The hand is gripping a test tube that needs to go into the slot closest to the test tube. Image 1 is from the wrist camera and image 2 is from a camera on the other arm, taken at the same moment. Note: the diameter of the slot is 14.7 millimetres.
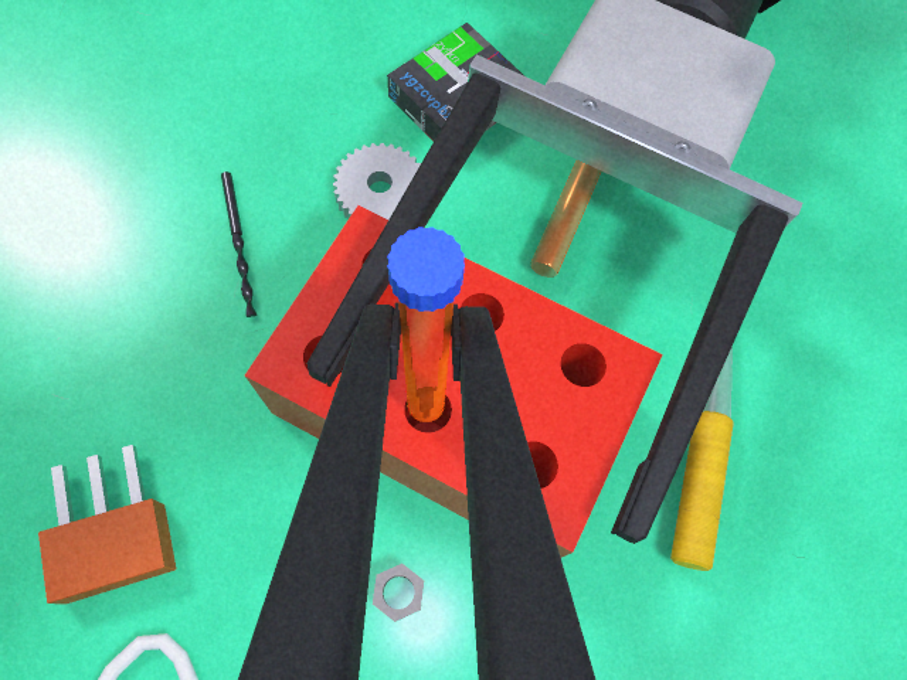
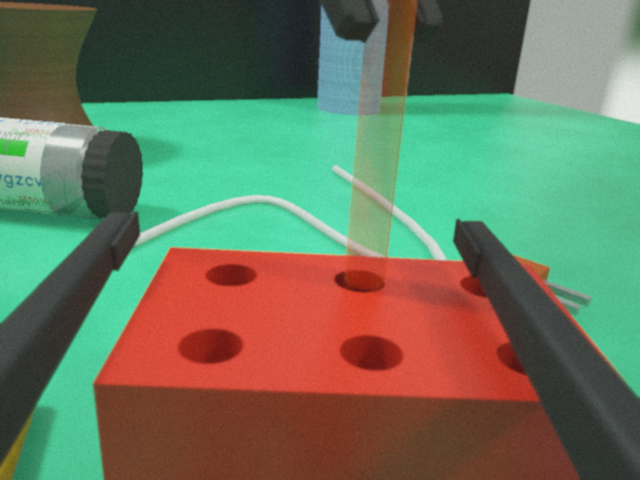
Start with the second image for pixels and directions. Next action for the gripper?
Move the test tube 1.3 mm to the left. Then slide it straight in.
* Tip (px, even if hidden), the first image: [426, 404]
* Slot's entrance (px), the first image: [428, 409]
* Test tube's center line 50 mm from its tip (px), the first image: [426, 350]
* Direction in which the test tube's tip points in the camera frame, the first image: [-0.03, 0.35, 0.94]
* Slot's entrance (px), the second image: [359, 280]
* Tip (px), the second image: [364, 281]
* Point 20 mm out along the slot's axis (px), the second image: [365, 215]
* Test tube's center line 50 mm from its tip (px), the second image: [382, 103]
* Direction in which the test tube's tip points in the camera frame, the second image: [-0.06, 0.92, 0.38]
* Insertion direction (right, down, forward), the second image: [-0.06, 0.92, 0.39]
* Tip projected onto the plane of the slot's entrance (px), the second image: [364, 282]
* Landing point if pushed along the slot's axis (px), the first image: [426, 405]
